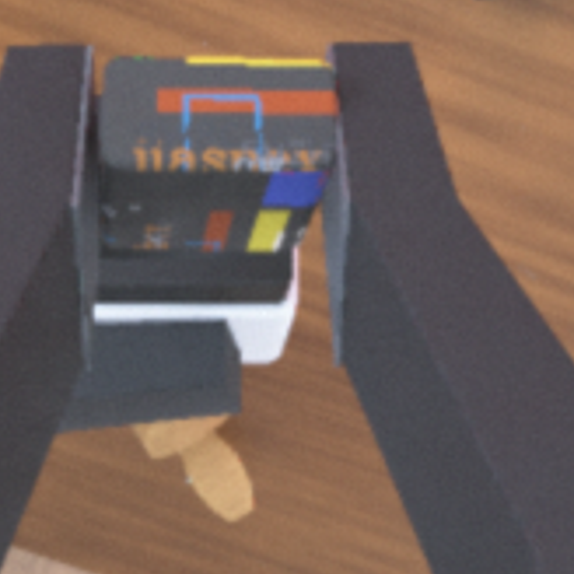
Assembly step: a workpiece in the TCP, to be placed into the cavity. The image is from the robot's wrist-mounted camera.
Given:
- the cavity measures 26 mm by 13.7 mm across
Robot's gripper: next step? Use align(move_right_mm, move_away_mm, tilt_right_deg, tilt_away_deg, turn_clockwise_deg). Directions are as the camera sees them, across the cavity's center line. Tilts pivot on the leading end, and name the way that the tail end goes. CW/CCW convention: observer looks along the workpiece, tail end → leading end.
align(-3.7, 5.3, -2, 0, 0)
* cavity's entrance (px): (173, 210)
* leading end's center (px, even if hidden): (201, 201)
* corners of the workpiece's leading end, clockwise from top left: (105, 156), (296, 158), (298, 246), (104, 245)
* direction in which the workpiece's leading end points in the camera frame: [-0.10, 0.36, 0.93]
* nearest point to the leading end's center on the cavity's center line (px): (174, 159)
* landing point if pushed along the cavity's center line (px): (197, 249)
